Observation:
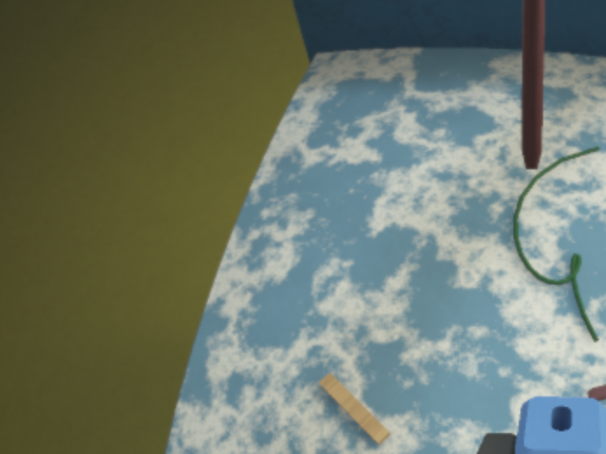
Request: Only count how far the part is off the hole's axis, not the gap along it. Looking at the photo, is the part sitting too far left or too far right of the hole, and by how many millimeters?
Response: Too far left, 8 mm
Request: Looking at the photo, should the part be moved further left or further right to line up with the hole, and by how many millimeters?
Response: Further right, 8 mm
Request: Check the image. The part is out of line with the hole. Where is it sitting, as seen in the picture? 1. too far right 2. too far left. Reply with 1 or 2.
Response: 2
